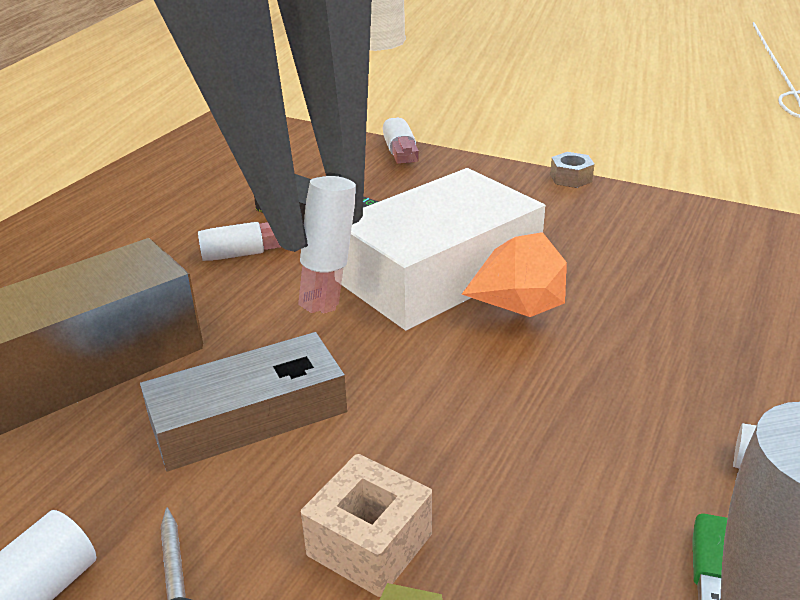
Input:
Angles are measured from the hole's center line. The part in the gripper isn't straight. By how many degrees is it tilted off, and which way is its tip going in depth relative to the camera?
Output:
5.7°, tip toward the camera
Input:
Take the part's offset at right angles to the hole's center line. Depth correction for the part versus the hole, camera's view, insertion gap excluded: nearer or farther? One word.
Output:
nearer
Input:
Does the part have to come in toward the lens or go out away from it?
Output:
in
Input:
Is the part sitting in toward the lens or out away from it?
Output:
out
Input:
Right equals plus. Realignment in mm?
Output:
-10.3 mm
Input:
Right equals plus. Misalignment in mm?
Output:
10.3 mm
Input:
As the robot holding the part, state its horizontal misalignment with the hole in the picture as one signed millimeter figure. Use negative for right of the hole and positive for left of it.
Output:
-10.3 mm
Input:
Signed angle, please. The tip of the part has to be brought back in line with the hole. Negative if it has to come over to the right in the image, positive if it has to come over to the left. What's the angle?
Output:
-10.7°
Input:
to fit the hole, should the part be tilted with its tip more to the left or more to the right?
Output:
right
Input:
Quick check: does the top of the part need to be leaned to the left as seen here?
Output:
Yes.
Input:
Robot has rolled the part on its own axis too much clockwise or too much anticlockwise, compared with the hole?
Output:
anticlockwise
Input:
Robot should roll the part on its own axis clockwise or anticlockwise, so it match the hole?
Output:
clockwise
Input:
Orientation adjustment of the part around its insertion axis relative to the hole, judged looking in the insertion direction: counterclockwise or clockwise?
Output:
clockwise
